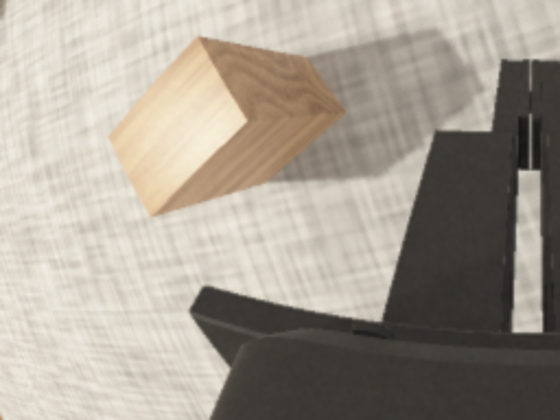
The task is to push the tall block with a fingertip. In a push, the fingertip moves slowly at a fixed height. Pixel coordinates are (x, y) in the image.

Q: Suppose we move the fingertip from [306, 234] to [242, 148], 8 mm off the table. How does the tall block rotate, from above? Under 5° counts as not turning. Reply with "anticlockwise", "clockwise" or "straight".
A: clockwise
